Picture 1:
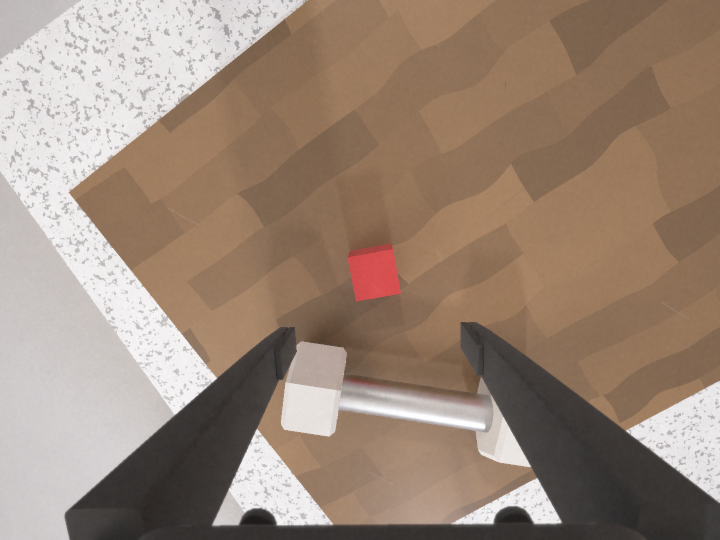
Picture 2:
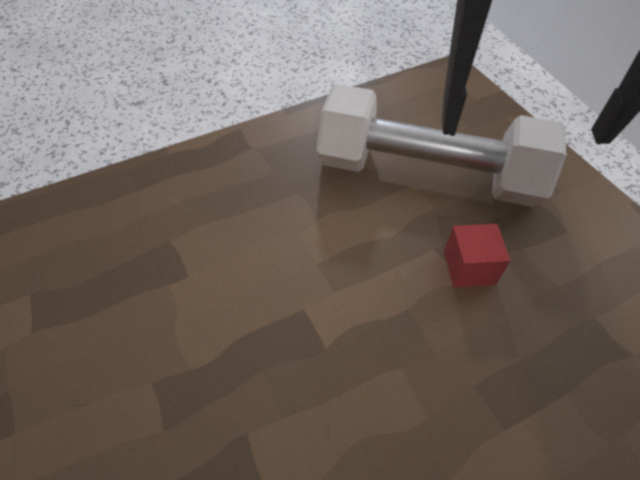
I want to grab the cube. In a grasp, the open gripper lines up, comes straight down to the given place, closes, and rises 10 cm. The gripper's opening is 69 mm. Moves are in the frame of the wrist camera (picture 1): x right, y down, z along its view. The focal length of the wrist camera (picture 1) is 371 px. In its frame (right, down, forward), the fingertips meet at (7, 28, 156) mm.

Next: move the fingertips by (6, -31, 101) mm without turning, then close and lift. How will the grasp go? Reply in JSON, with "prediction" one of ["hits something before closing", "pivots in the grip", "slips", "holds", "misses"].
{"prediction": "holds"}

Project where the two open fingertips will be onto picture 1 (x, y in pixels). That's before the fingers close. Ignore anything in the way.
(329, 267) and (428, 264)

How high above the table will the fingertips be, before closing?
7 mm

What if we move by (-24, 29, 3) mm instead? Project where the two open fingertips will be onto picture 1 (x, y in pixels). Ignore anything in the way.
(242, 406) and (402, 403)

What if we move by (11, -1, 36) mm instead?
(328, 324) and (462, 320)

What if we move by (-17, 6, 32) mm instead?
(273, 339) and (409, 336)

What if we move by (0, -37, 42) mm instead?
(309, 256) and (438, 251)

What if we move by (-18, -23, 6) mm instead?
(256, 285) and (414, 280)

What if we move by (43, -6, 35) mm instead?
(391, 315) and (526, 311)

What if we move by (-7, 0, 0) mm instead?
(278, 339) and (442, 334)

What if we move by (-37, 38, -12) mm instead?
(195, 441) and (371, 438)
